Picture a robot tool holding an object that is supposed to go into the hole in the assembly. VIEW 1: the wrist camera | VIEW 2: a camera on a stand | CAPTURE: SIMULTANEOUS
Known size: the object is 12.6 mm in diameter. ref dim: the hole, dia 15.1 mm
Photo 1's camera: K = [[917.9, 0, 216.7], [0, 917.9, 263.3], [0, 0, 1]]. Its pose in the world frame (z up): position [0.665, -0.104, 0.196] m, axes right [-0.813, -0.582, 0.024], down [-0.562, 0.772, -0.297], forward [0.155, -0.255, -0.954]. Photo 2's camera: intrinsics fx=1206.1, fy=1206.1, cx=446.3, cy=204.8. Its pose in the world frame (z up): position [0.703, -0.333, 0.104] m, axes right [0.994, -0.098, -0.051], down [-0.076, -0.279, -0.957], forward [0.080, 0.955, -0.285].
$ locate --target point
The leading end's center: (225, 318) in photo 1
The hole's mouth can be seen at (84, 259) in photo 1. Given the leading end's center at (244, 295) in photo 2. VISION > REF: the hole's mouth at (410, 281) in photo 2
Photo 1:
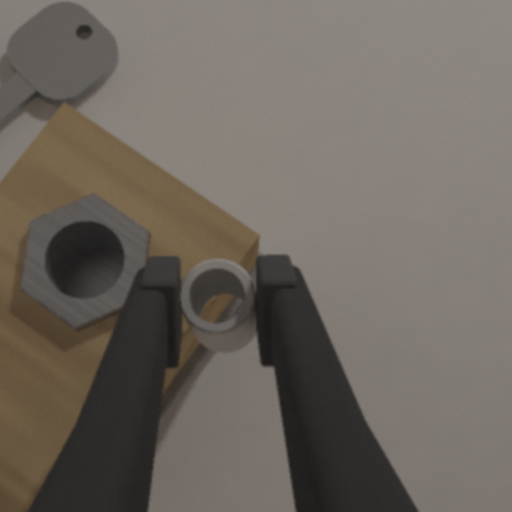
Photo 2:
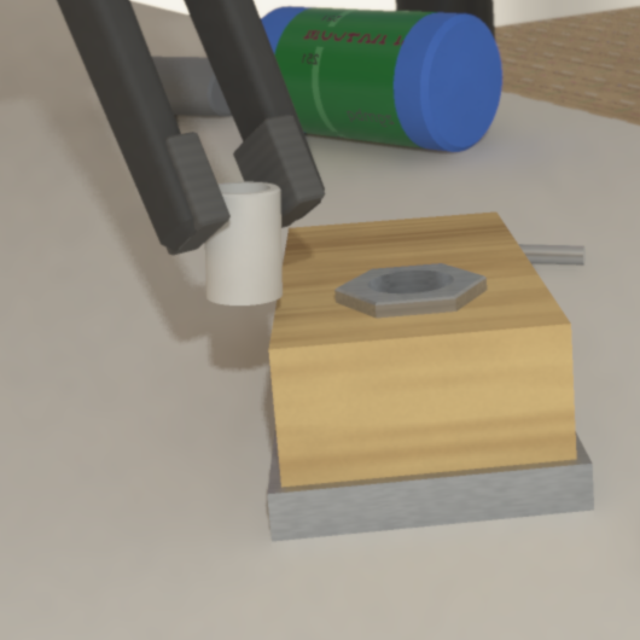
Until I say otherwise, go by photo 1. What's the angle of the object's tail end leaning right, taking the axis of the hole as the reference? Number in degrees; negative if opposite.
-3

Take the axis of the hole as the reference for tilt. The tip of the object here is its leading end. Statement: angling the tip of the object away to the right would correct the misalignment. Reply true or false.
false

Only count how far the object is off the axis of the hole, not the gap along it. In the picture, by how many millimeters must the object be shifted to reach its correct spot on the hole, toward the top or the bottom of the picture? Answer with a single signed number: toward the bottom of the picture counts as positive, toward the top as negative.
-12 mm

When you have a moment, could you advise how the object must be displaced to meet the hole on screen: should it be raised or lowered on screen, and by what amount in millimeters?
Raised, 12 mm
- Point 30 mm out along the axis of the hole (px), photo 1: (52, 214)
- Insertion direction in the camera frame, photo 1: [0.03, 0.23, 0.97]
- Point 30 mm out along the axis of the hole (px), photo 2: (399, 111)
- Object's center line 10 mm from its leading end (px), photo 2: (243, 237)
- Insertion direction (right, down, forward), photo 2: [0.06, 0.98, 0.20]
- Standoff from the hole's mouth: 2 mm
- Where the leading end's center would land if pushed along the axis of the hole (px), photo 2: (245, 304)
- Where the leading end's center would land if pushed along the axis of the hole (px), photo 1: (225, 320)
